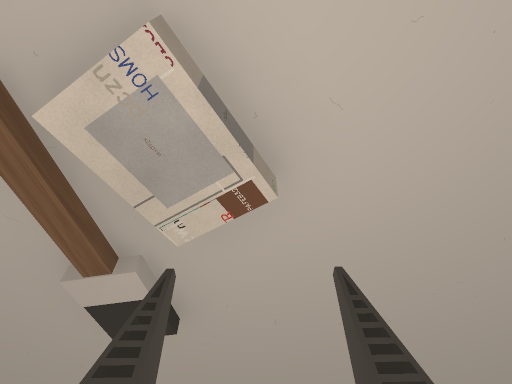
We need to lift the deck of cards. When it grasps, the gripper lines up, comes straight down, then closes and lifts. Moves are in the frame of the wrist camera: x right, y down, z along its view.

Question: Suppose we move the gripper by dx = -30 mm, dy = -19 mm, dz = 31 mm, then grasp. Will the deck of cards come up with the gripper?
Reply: No.

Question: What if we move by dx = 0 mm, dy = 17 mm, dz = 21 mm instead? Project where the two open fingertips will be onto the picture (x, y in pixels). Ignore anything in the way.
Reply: (186, 296) and (323, 294)

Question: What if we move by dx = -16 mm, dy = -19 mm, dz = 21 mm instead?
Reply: (153, 223) and (290, 222)

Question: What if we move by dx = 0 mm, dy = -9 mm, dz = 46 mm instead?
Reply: (195, 236) and (313, 235)
